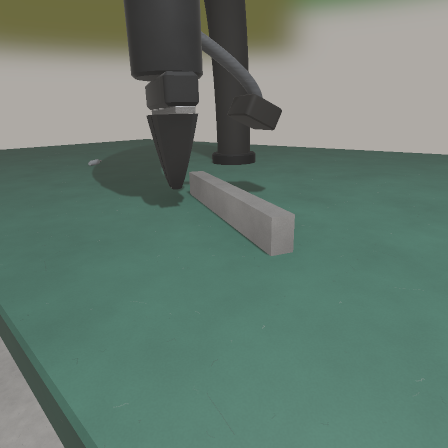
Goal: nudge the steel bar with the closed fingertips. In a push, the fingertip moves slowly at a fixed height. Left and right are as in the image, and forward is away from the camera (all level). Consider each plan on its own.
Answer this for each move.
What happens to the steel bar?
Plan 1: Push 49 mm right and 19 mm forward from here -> It slides, and turns clockwise by about 15° (seen from above).
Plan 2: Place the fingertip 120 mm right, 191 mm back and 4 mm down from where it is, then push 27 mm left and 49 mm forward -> It slides along with almost no turn.
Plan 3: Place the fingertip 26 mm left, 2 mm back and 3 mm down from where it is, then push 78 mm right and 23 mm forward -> It slides, and turns clockwise by about 20° (seen from above).
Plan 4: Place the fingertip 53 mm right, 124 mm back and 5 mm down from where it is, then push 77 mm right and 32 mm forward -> It slides, and turns counterclockwise by about 35° (seen from above).
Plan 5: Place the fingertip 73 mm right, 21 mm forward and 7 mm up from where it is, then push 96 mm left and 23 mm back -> It slides, and turns counterclockwise by about 30° (seen from above).
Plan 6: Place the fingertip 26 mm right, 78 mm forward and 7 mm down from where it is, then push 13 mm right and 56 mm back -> It slides along with almost no turn.
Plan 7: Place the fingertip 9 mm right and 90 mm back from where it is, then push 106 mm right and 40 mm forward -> It slides, and turns counterclockwise by about 35° (seen from above).
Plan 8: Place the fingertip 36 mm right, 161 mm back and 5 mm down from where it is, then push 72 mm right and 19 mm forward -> It slides, and turns counterclockwise by about 15° (seen from above).
